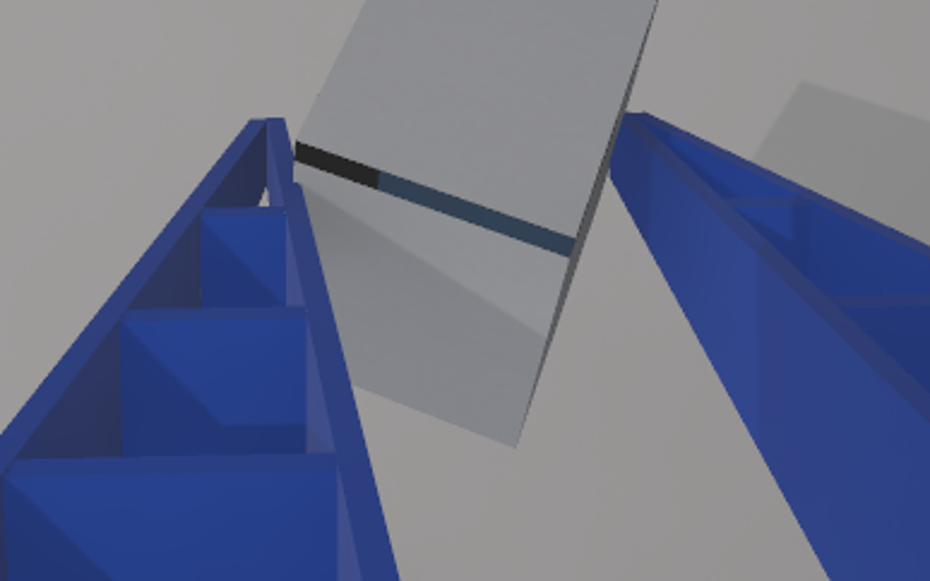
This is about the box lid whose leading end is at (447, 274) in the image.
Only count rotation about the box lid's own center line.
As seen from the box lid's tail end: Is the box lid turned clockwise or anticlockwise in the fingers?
Clockwise
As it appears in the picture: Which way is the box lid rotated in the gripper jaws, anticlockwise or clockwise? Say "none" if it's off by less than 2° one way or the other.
Clockwise
